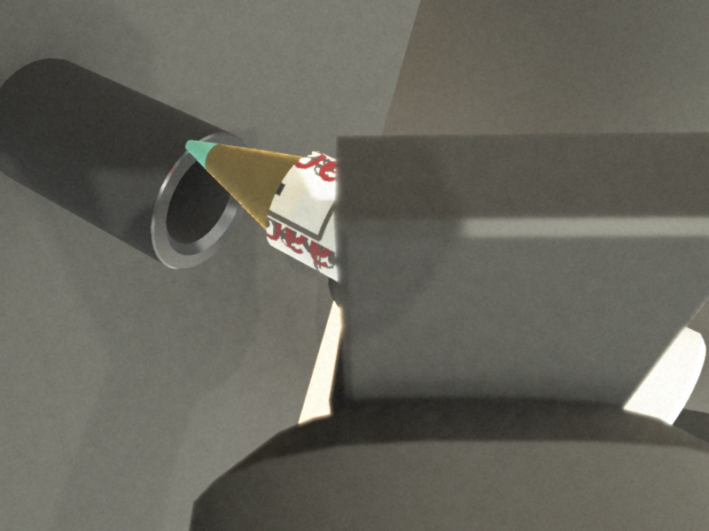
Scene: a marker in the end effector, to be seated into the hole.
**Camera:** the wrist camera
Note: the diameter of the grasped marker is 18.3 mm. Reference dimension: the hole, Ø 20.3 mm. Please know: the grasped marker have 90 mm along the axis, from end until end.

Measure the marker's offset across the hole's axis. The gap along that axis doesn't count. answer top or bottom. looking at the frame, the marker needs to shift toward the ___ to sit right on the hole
bottom
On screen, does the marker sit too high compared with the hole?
Yes
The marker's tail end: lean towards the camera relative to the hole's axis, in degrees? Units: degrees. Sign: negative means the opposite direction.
-3
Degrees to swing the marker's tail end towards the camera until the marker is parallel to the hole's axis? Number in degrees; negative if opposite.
3
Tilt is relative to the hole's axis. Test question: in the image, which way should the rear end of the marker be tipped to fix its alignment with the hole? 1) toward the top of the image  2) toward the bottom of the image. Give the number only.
1
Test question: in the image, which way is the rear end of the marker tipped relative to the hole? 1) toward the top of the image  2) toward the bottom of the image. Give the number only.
2
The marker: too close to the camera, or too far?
Too close
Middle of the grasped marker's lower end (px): (188, 144)
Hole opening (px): (207, 203)
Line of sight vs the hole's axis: 57°
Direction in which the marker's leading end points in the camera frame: [-0.84, -0.45, 0.29]
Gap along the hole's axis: 1.2 mm
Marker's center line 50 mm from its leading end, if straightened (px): (427, 256)
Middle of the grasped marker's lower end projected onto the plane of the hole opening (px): (184, 142)
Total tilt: 3°
